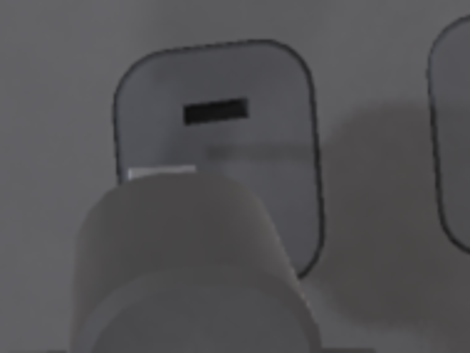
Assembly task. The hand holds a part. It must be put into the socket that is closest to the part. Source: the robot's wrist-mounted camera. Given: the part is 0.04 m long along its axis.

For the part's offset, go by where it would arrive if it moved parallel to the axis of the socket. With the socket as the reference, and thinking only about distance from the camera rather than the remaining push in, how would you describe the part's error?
Further from the camera than the target
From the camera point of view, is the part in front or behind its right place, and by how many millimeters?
Behind, 2 mm
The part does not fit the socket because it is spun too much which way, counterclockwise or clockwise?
clockwise
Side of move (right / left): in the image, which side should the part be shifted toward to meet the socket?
Right
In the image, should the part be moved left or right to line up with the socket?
Right
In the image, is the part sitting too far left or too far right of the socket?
Left
